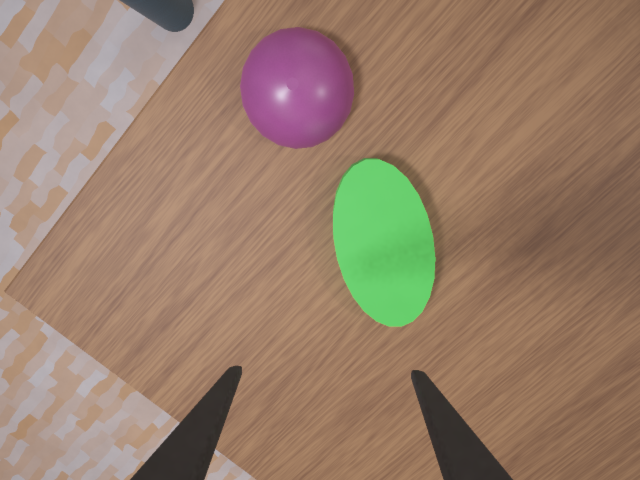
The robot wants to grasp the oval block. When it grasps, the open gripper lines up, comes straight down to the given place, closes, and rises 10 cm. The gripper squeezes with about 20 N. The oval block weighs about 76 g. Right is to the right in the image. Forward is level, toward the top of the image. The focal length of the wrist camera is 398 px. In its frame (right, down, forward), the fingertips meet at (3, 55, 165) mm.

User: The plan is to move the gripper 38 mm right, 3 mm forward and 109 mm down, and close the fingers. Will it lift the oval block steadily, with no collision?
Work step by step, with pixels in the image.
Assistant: Open fingertips: (331, 274) and (436, 276)
Their height above the table: 6 mm
Way in: clear.
The fingers overlap it by 9 mm from their tips.
Width at the pads: 58 mm
Once gripped, the pads press on it about 10° from head-on.
Weight: about 76 g
Center of mass: (383, 244), 23 mm horizontally from the middle of where it's gripped
The pads can hold that.
Answer: Yes.

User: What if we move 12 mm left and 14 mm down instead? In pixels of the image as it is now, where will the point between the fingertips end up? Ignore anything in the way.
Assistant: (300, 353)

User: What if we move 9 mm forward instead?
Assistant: (326, 353)

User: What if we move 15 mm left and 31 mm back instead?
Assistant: (291, 434)

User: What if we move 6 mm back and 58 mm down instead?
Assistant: (327, 322)
